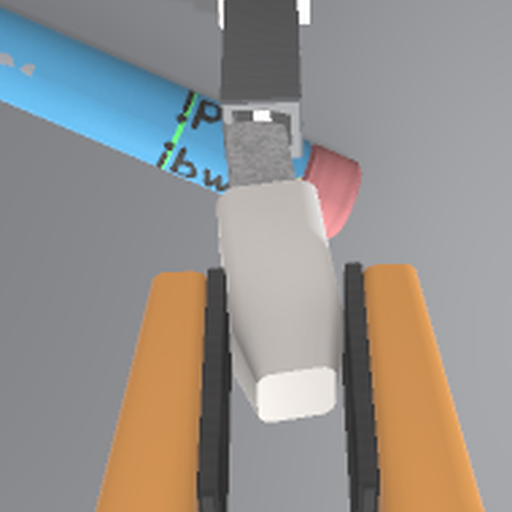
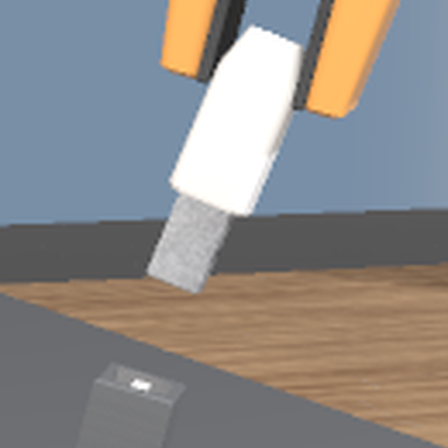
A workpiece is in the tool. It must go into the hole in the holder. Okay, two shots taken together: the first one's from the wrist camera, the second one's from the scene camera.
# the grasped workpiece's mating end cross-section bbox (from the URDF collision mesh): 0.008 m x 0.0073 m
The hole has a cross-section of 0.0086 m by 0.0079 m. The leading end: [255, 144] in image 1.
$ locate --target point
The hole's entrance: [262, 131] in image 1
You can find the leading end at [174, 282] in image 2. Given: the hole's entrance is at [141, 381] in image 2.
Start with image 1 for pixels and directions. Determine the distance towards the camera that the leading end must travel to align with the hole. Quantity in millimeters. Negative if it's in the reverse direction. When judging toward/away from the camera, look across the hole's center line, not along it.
-10
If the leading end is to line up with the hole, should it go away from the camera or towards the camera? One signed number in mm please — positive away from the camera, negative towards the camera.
10
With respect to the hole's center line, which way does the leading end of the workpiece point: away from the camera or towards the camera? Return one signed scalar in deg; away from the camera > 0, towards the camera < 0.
6.0
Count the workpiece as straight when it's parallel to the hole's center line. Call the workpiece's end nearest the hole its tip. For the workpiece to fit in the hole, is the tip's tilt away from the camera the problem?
Yes
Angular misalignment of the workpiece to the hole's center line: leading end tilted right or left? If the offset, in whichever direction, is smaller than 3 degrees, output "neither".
left
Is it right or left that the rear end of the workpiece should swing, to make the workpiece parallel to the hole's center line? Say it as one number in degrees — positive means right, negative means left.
-6.6
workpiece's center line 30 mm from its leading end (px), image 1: [288, 345]
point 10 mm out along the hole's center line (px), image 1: [262, 189]
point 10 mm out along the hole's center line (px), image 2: [160, 310]
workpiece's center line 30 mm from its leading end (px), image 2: [261, 77]
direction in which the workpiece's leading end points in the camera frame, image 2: [-0.38, 0.91, 0.20]
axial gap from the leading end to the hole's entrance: 12 mm
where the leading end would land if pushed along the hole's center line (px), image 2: [152, 365]
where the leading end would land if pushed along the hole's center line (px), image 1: [256, 76]
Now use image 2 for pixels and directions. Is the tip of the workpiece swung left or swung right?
It's swung left.
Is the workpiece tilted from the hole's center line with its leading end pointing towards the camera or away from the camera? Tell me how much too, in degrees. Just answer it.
towards, 4.9 degrees
